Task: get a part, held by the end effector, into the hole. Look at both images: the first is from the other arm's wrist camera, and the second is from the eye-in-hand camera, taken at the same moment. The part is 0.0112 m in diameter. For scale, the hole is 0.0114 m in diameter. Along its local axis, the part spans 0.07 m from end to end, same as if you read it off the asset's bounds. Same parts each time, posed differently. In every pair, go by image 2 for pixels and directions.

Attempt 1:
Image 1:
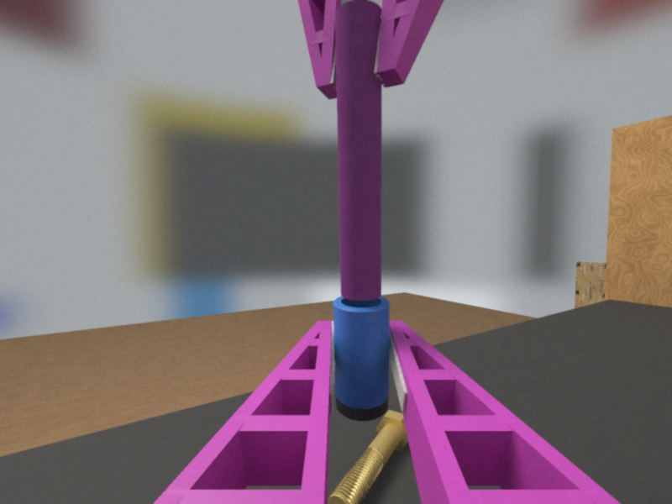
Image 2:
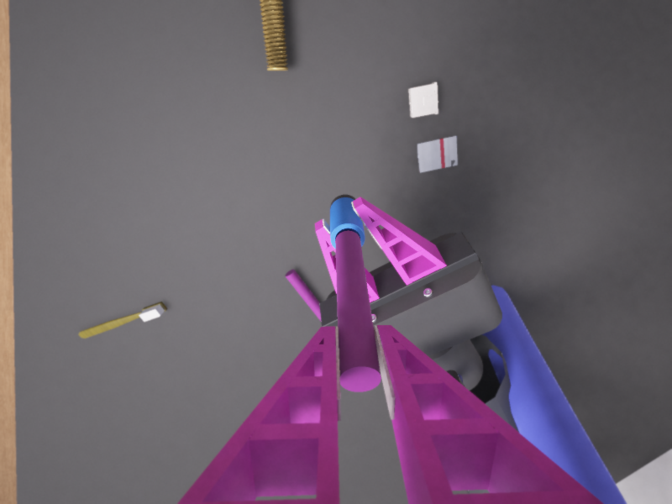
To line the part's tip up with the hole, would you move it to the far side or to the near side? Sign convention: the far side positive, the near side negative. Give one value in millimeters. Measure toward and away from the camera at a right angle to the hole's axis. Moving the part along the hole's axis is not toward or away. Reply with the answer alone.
0
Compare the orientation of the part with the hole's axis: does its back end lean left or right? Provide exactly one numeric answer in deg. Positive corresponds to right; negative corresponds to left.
0
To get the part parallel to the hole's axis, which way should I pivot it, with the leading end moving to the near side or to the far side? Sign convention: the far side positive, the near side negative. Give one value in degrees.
0
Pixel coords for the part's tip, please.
[347, 241]
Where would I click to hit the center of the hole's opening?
[347, 239]
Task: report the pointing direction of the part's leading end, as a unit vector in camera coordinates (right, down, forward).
[-0.02, -0.57, 0.82]
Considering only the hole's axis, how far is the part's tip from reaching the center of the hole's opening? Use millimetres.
2 mm

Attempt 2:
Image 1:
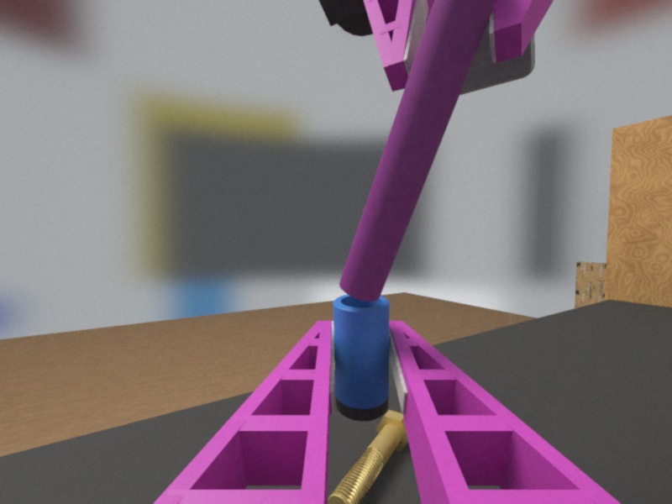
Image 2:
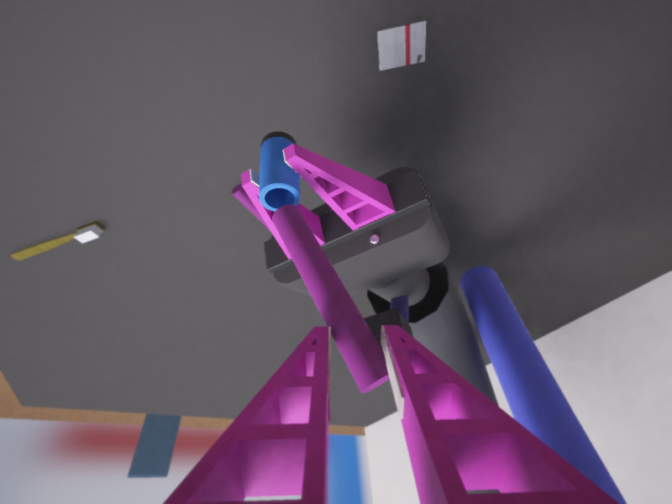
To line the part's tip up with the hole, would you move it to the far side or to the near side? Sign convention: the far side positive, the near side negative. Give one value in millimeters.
-4
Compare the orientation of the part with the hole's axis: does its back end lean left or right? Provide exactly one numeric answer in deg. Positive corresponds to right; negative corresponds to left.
21
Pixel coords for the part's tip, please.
[285, 215]
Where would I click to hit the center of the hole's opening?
[279, 198]
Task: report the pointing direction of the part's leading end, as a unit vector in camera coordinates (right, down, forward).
[-0.46, -0.74, 0.49]
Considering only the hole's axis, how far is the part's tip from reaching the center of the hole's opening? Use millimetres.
5 mm
